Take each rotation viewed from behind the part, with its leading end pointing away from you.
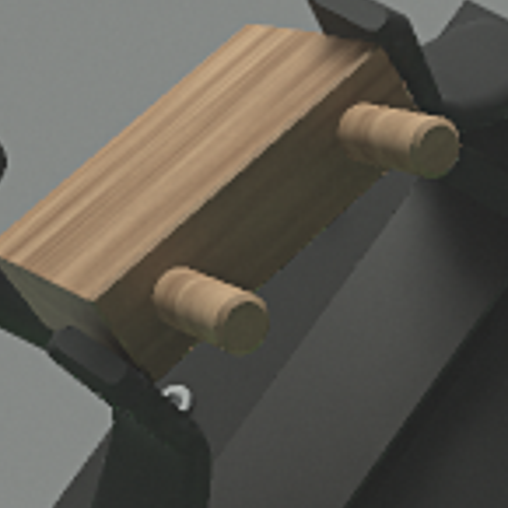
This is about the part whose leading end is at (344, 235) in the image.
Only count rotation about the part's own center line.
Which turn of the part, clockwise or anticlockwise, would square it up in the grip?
Clockwise

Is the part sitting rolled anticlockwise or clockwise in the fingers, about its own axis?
Anticlockwise

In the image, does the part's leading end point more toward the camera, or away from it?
Toward
